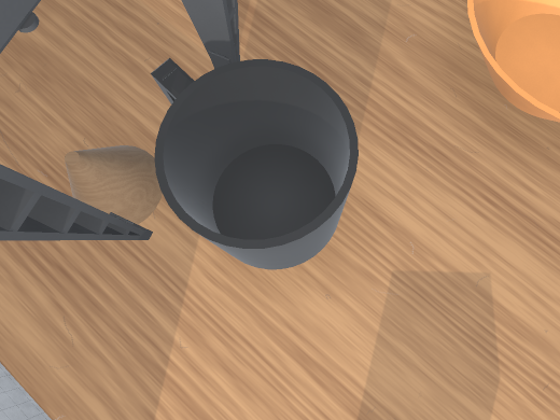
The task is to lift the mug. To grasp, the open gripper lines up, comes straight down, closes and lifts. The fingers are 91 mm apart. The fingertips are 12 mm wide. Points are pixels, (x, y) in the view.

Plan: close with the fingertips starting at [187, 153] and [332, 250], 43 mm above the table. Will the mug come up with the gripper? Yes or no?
Yes
